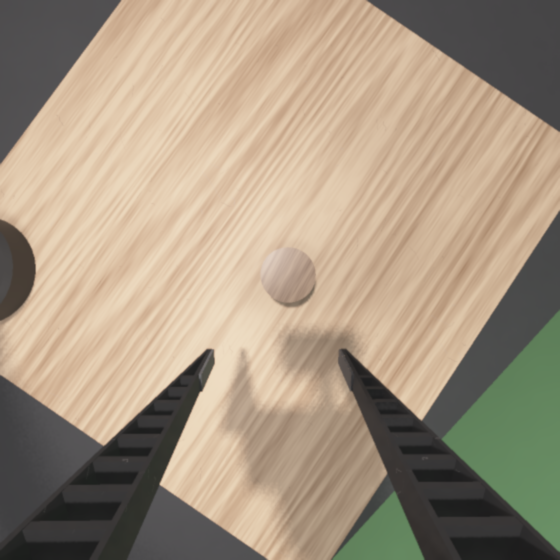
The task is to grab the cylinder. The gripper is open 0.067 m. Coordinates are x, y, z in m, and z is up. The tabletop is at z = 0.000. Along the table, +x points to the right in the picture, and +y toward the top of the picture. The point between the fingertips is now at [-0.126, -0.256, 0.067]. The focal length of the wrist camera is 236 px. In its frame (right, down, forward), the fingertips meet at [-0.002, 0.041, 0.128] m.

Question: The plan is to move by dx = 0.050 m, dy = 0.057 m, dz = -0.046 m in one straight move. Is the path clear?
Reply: No

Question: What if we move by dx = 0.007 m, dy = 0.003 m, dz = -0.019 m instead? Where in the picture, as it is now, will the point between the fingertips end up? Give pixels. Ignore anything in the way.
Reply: [287, 342]

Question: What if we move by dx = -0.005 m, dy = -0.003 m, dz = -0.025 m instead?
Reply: [268, 348]
